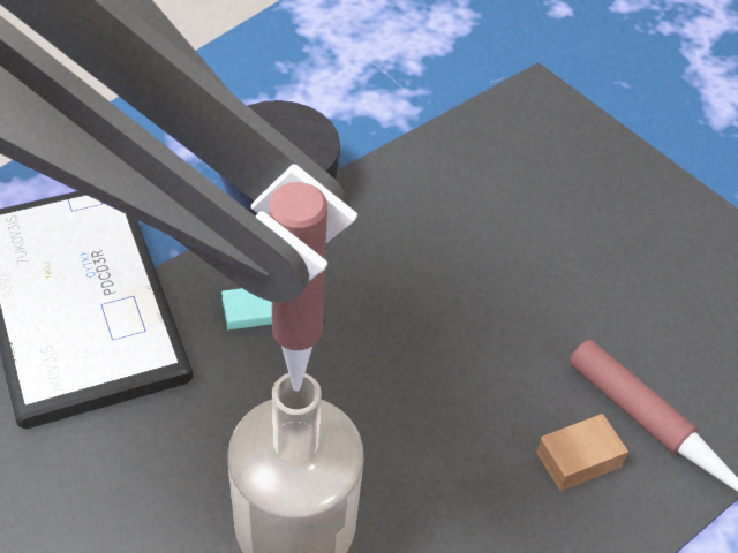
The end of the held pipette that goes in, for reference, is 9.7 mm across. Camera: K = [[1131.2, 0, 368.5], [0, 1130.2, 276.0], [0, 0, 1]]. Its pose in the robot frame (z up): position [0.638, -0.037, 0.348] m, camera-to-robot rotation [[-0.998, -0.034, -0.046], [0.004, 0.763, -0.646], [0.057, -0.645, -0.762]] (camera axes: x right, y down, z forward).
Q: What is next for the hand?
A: It's lined up and straight, so guide it straight in.
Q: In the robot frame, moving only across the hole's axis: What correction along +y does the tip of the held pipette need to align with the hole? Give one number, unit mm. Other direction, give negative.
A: 0.0
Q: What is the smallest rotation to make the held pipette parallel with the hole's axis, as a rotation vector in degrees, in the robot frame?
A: [0, 0, 0]
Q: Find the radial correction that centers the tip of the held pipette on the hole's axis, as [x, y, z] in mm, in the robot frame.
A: [0.0, 0.0, 0.0]
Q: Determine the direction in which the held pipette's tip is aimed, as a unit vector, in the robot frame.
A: [0.00, -0.09, -1.00]
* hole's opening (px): (296, 392)
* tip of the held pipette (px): (296, 388)
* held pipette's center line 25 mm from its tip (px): (297, 339)
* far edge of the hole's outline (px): (296, 375)
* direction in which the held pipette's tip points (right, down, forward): [-0.06, 0.57, 0.82]
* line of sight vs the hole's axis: 29 deg
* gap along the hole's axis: 2.4 mm
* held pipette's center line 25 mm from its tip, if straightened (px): (297, 339)
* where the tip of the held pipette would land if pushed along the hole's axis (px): (296, 392)
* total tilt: 0 deg
